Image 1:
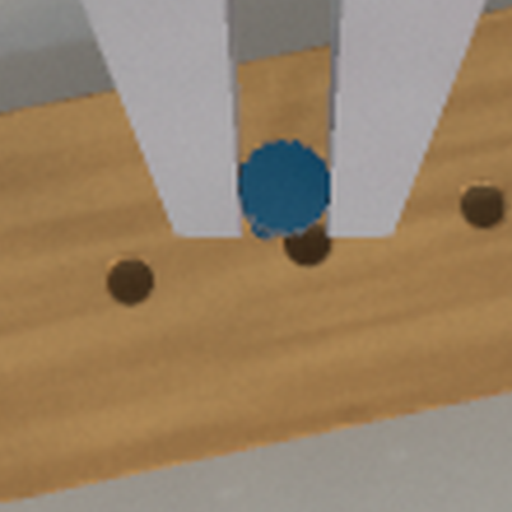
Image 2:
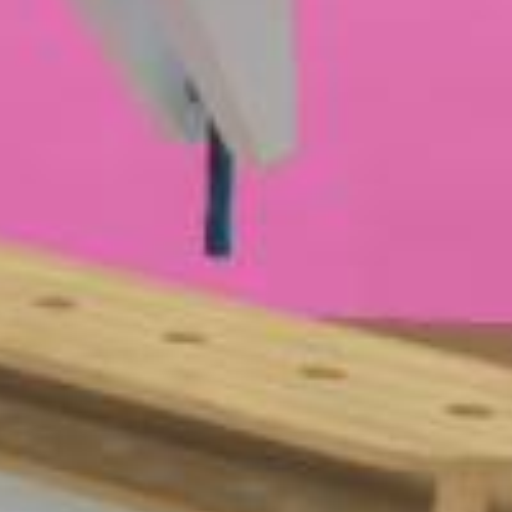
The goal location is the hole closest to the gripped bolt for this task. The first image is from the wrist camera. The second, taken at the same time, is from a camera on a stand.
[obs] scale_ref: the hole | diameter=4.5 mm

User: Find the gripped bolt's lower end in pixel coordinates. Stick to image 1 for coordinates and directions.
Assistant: (266, 223)

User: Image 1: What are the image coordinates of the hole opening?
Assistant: (308, 242)

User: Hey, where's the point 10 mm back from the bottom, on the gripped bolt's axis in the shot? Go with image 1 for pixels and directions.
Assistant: (275, 204)

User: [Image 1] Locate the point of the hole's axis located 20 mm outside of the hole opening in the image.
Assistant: (316, 208)

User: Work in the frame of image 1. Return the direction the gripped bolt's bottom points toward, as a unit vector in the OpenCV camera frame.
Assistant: [-0.10, 0.07, 0.99]

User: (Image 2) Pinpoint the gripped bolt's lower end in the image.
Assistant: (216, 255)

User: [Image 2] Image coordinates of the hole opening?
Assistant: (184, 337)

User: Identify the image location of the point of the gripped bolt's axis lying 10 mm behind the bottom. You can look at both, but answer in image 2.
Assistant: (220, 159)

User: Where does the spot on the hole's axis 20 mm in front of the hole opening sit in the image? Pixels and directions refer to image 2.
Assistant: (200, 150)

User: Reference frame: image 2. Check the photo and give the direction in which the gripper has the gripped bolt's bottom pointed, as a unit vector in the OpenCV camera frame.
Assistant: [-0.03, 0.98, 0.20]

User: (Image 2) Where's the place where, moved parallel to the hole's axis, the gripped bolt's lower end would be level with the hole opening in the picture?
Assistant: (208, 346)

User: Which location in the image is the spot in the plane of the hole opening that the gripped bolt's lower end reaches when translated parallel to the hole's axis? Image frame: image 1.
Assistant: (265, 238)

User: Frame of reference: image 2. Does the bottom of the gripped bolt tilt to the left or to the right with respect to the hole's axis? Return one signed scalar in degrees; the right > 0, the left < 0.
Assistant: 3

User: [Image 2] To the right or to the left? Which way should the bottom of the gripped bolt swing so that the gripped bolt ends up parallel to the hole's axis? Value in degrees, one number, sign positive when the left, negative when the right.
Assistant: 3

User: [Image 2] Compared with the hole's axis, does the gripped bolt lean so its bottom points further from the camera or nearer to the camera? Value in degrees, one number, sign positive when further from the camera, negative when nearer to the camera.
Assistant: -3

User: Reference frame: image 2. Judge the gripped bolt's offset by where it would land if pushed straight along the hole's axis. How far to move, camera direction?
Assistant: 3 mm away from the camera.

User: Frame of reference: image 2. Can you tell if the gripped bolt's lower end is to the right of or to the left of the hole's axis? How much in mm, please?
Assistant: Right, 3 mm
